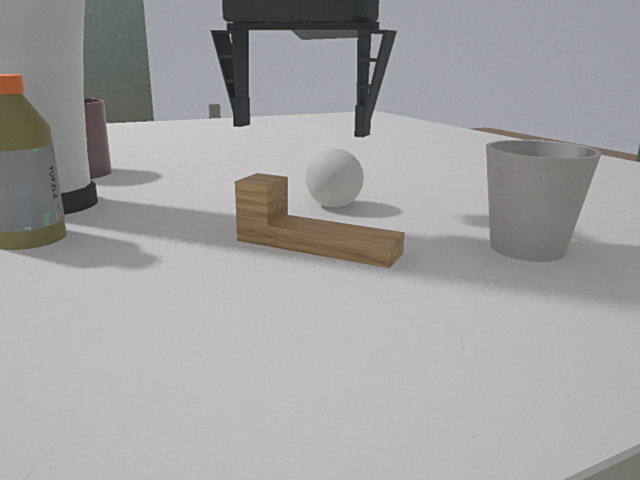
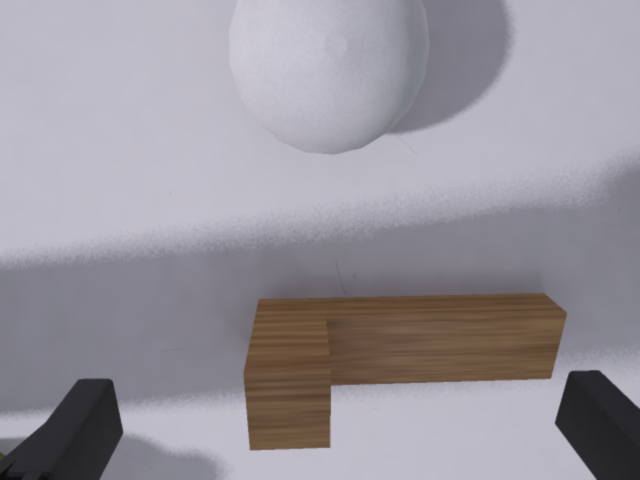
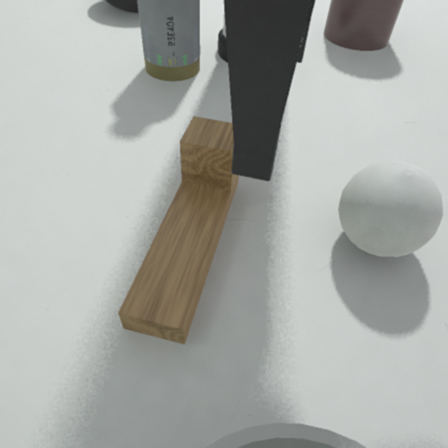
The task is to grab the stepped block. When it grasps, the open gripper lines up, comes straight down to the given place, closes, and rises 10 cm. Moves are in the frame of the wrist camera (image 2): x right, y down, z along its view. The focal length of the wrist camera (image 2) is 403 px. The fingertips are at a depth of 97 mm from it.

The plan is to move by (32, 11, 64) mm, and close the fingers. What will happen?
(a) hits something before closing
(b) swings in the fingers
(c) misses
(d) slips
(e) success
a

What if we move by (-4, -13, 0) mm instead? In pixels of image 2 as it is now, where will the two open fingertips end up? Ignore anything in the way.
(101, 350) and (543, 344)

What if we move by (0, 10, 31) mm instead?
(168, 398) and (503, 391)

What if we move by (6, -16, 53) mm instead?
(207, 303) and (491, 301)
